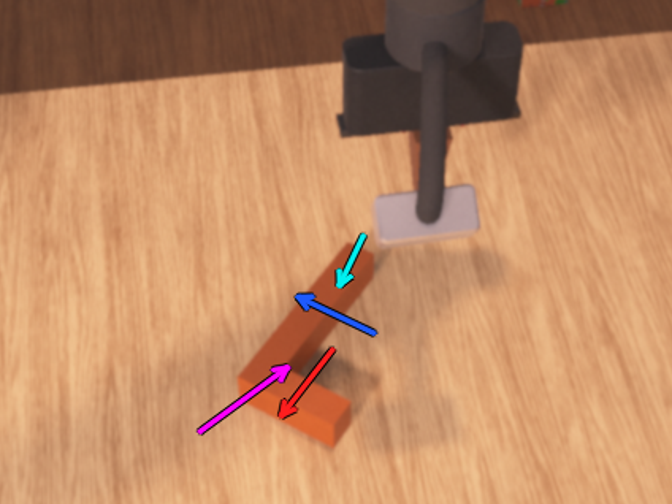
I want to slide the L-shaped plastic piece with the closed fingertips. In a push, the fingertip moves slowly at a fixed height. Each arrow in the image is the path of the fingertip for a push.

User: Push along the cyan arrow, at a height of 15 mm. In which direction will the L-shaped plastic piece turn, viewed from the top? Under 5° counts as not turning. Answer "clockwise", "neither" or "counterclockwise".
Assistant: neither
